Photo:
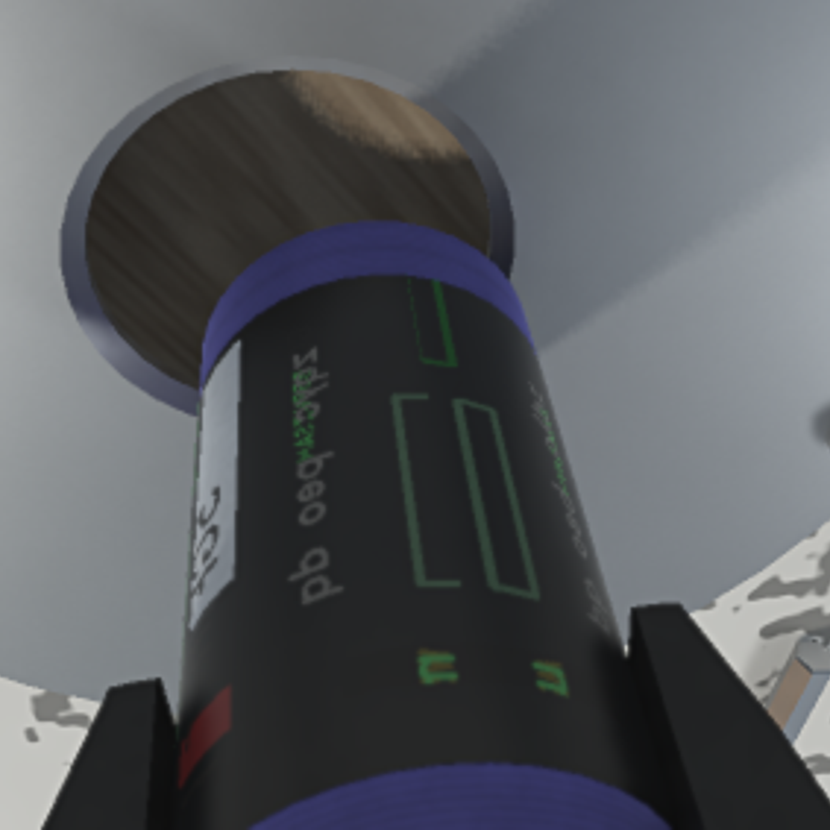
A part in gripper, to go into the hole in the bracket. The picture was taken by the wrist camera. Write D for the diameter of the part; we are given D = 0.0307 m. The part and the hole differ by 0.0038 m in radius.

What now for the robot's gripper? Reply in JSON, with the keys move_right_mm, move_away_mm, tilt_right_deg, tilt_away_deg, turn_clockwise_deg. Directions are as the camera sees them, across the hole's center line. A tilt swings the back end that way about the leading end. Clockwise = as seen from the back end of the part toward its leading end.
{"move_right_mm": -6.3, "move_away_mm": -8.3, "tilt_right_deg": 0, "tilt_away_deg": 0, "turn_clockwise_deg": 0}
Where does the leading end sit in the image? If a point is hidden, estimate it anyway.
(366, 344)
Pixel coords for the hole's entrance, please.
(293, 259)
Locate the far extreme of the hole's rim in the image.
(307, 414)
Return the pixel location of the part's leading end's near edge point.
(359, 228)
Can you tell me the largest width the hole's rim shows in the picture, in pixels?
411 px
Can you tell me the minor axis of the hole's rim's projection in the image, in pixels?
336 px
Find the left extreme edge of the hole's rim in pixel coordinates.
(85, 277)
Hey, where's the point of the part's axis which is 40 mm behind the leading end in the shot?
(408, 719)
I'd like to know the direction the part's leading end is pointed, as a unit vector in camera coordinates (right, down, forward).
[-0.13, -0.48, 0.87]
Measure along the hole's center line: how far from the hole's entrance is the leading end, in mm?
3.1 mm
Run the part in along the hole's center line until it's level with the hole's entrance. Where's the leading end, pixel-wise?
(364, 324)
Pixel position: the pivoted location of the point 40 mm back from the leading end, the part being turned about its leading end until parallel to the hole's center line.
(408, 719)
